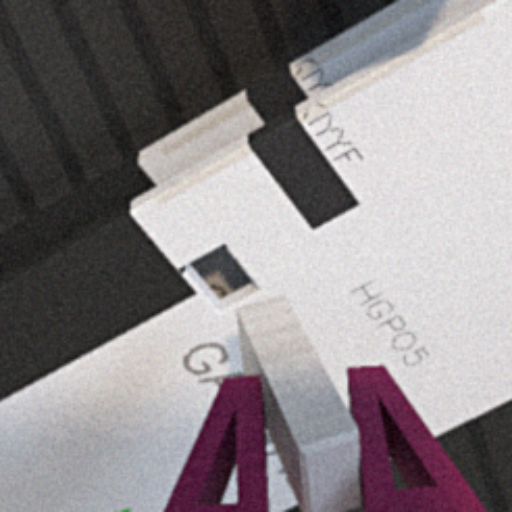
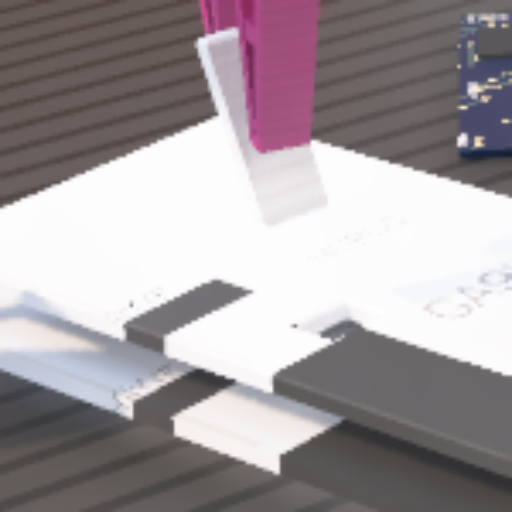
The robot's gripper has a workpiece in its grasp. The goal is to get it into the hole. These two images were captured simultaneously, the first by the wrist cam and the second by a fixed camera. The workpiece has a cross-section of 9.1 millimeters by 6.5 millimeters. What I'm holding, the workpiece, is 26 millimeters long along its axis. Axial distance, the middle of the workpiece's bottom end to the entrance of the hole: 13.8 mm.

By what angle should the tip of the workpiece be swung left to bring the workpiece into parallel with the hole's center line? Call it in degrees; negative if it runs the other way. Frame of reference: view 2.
+13
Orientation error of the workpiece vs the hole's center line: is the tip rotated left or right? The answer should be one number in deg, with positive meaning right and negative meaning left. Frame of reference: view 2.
+13
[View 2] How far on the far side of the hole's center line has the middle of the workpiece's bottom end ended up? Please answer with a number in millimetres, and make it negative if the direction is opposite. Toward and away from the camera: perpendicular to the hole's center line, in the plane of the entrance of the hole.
+5
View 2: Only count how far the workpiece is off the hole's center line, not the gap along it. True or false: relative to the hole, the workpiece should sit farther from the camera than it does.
False
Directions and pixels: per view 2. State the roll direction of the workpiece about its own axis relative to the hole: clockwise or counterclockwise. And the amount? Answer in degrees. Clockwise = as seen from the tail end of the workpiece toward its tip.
clockwise, 28 deg
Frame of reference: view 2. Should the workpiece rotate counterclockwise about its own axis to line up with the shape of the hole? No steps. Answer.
yes
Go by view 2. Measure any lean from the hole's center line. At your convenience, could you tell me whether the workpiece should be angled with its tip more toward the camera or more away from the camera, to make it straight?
Away
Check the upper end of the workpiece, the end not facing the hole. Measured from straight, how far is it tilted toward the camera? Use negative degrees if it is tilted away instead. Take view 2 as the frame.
-12°
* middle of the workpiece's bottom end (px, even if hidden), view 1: (262, 330)
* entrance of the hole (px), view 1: (221, 280)
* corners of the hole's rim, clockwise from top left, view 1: (182, 269), (223, 246), (260, 291), (219, 313)
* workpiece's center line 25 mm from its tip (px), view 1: (330, 472)
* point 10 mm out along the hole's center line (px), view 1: (221, 333)
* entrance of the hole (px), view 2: (339, 319)
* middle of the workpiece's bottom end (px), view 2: (292, 215)
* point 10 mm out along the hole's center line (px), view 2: (333, 251)
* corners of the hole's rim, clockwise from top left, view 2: (294, 325), (345, 300), (383, 312), (333, 338)
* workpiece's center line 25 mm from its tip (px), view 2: (235, 38)
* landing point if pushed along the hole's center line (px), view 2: (300, 308)
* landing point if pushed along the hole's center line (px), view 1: (259, 257)
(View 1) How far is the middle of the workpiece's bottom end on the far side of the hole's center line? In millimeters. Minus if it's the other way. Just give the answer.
-4
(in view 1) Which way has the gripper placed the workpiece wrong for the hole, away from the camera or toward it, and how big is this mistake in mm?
Toward the camera, 4 mm.
